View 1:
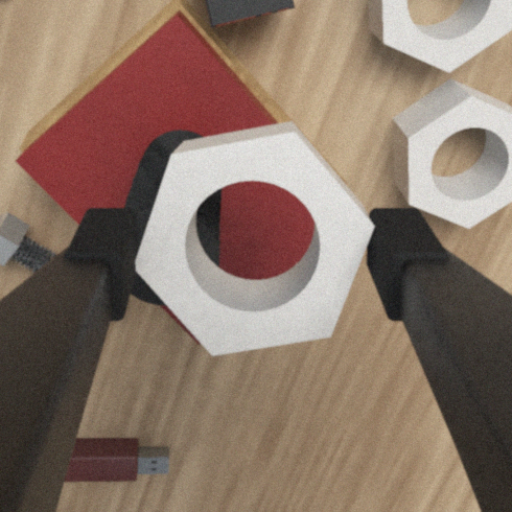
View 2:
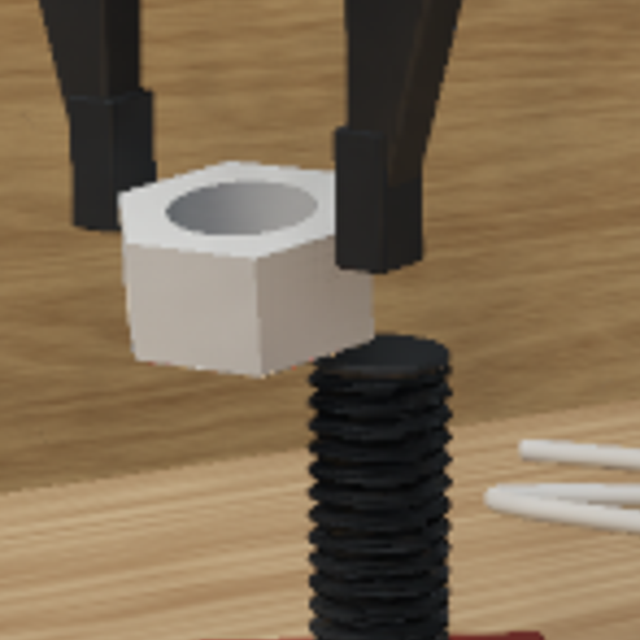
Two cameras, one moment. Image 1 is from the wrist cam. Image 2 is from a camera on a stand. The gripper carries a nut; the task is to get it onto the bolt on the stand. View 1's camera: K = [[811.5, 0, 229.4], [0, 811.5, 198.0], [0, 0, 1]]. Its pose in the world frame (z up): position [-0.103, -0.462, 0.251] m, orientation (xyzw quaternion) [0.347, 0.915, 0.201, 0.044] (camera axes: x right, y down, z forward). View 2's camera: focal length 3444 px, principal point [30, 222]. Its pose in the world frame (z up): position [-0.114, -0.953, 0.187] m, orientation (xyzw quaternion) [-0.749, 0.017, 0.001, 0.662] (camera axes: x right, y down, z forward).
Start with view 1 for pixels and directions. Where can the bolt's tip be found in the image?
[164, 258]
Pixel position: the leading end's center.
[255, 222]
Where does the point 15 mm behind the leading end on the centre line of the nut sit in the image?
[253, 240]
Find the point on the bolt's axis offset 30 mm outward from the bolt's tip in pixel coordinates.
[151, 327]
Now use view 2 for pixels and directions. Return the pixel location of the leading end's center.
[248, 324]
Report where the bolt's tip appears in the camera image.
[379, 349]
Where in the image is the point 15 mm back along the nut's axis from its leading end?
[243, 239]
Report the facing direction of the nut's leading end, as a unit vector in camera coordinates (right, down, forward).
[0.08, 0.93, 0.36]
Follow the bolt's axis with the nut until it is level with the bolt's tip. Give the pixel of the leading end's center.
[248, 345]
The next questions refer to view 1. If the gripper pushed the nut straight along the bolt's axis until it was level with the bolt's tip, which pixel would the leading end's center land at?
[254, 216]
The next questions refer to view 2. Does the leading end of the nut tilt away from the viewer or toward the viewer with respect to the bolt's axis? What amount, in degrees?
Away, 9°
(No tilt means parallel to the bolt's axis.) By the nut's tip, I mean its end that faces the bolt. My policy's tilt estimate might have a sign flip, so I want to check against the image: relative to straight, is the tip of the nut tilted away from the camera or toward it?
The tip is tilted away from the camera.
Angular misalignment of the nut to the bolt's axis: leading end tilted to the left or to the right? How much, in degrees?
Right, 2°
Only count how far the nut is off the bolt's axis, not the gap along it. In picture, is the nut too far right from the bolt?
No
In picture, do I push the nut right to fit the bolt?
Yes
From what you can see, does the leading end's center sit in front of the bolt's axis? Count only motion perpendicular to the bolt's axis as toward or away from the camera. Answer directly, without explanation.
No
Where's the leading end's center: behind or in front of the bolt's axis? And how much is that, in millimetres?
Behind, 3.1 mm
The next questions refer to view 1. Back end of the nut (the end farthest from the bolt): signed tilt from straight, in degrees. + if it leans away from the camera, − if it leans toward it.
-9°
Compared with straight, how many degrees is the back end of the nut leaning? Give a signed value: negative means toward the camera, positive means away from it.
-9°
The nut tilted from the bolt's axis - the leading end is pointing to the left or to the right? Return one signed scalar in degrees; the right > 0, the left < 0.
4
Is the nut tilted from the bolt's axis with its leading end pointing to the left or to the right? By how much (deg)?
Right, 4°
